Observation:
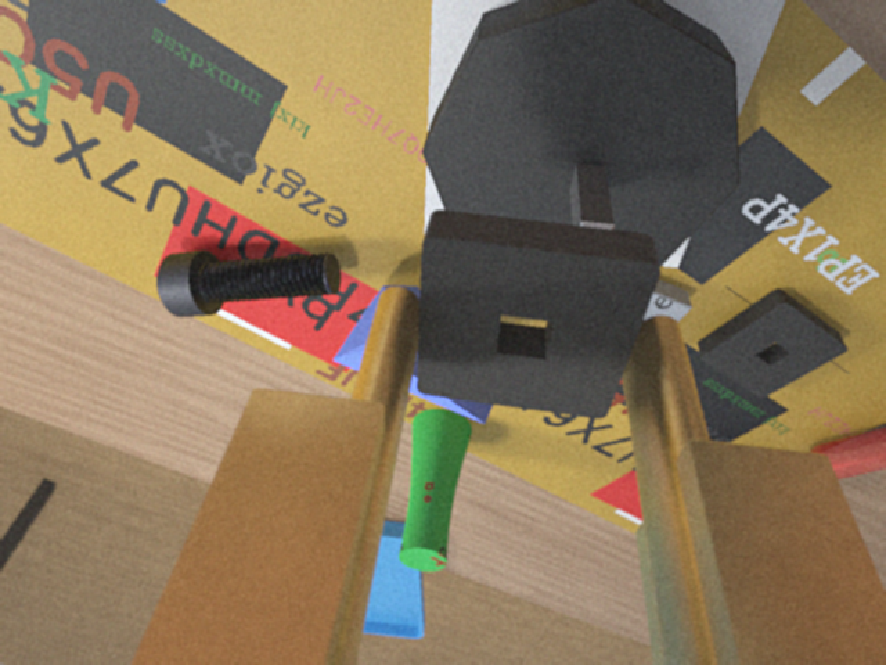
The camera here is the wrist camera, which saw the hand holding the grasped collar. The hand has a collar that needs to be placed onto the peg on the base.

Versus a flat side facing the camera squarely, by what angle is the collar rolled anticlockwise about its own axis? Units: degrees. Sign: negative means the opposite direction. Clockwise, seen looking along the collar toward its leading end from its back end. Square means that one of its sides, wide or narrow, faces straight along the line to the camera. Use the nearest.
-6

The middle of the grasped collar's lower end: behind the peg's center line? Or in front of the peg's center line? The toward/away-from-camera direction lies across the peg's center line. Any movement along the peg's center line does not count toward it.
in front

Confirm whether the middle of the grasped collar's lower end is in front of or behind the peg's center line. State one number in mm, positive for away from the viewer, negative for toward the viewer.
-13.5

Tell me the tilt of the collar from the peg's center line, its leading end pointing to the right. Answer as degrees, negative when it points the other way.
1
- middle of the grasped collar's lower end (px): x=525, y=306
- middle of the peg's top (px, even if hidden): x=594, y=238
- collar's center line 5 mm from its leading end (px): x=524, y=324
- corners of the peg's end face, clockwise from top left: x=584, y=226, x=610, y=229, x=604, y=250, x=578, y=247
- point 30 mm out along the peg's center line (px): x=604, y=323
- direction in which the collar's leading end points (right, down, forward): [0.13, -0.67, 0.73]
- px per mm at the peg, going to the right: 4.3
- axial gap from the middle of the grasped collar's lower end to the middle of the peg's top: 39.2 mm
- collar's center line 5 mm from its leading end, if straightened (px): x=525, y=324
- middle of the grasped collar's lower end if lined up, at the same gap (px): x=608, y=355
